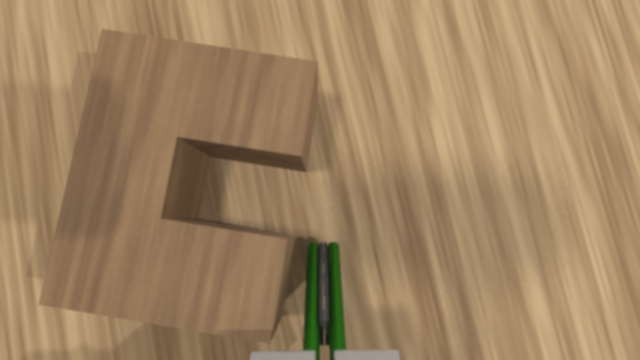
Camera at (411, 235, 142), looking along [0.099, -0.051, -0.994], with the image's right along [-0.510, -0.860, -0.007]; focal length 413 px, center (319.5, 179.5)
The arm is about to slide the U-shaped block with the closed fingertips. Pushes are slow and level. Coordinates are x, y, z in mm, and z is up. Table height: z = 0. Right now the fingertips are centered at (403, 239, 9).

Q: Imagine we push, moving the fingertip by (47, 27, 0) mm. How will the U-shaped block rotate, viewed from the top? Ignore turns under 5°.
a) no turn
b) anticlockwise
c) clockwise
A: a

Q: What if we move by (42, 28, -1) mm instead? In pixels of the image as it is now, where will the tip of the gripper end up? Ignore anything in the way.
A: (182, 186)
